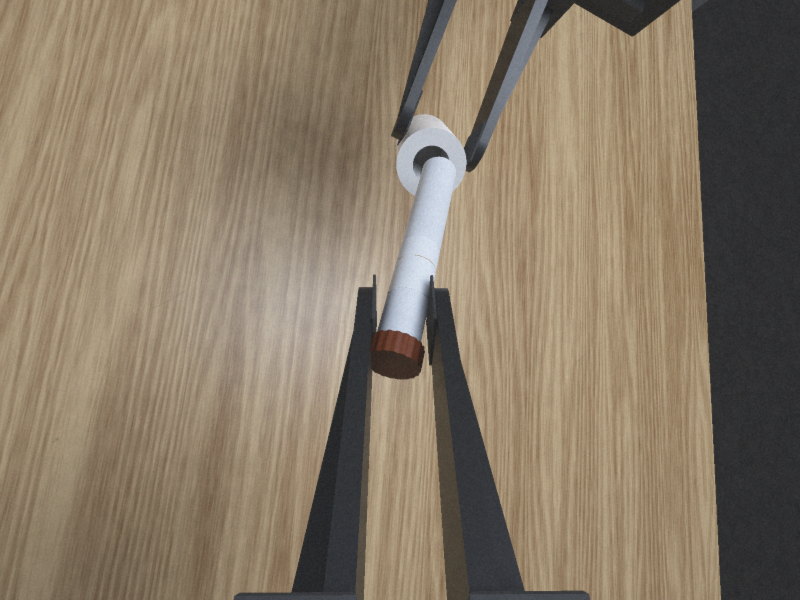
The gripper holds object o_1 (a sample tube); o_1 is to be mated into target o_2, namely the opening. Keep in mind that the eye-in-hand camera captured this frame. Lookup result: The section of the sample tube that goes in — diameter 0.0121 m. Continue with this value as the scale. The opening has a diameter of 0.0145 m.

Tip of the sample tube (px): (439, 169)
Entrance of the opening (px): (431, 164)
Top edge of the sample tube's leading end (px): (439, 156)
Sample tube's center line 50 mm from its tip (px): (414, 275)
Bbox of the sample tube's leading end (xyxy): [424, 156, 454, 181]
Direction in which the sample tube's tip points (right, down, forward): [0.20, -0.79, 0.58]
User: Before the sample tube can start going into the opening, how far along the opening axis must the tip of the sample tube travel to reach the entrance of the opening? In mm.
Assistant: Hard to tell when looking along the axis: probably 7 to 26 mm. A side view would settle it.
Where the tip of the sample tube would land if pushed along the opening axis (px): (436, 162)
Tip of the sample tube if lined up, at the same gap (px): (434, 172)
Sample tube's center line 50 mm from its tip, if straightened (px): (456, 207)
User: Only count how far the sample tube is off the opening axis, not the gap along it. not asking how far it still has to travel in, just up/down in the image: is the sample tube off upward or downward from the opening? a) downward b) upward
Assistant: b
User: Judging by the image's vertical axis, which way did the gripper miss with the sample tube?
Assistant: Up
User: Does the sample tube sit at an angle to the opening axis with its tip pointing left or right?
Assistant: Right
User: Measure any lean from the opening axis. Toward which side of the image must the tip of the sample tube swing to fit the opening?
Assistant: Left
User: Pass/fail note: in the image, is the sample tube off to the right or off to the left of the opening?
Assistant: Off to the right
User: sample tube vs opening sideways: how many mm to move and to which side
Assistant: 2.0 mm, left
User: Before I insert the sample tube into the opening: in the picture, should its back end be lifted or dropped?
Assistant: Lifted
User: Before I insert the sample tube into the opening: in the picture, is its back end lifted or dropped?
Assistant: Dropped
